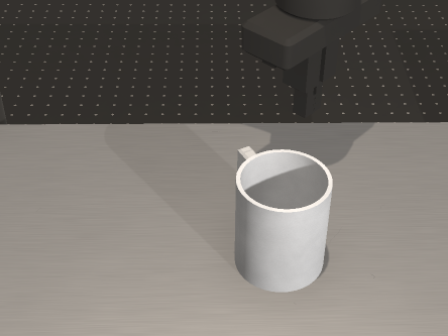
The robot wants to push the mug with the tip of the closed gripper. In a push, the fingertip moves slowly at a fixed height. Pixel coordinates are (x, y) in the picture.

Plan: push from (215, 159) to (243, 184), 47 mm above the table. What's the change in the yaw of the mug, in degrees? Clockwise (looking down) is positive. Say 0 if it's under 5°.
0
